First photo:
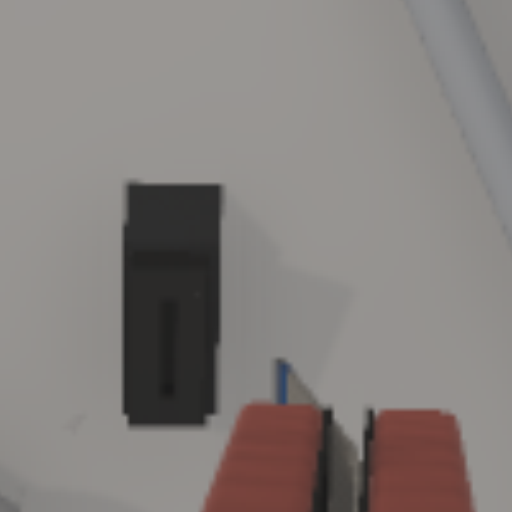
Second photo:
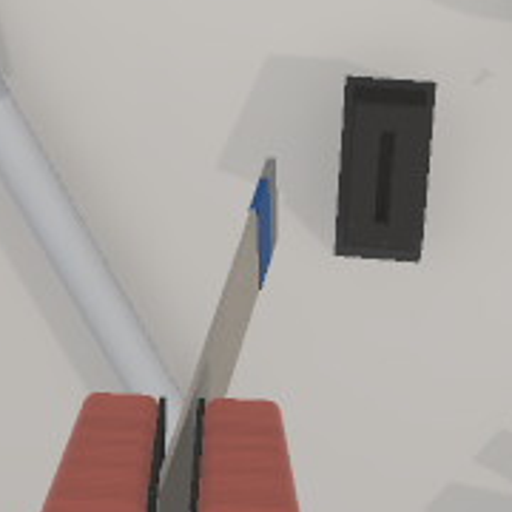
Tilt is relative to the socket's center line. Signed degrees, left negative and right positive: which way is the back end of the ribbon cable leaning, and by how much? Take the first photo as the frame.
+6°
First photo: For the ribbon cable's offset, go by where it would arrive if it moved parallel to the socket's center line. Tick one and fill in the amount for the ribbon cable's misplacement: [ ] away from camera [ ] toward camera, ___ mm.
Away from camera, 1 mm
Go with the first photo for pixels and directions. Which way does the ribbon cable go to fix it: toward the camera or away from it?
Toward the camera, 1 mm.
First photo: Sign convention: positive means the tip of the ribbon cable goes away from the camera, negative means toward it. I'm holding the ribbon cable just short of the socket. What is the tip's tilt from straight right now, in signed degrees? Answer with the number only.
15
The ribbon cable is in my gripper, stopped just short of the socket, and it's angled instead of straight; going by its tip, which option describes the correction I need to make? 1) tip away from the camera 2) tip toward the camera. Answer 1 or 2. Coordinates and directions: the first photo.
2
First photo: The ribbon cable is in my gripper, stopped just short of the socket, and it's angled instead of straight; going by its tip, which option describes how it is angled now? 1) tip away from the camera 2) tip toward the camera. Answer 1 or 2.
1
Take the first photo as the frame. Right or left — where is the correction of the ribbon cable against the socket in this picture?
Left
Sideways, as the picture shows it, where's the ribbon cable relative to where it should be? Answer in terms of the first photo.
Too far right
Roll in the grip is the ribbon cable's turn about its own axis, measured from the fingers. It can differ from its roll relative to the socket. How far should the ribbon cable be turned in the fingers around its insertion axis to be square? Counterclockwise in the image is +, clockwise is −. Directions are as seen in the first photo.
-4°
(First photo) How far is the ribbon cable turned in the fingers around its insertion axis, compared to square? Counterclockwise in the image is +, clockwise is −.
4°
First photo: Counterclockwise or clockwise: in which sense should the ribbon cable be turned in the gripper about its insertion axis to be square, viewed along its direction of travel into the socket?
Clockwise
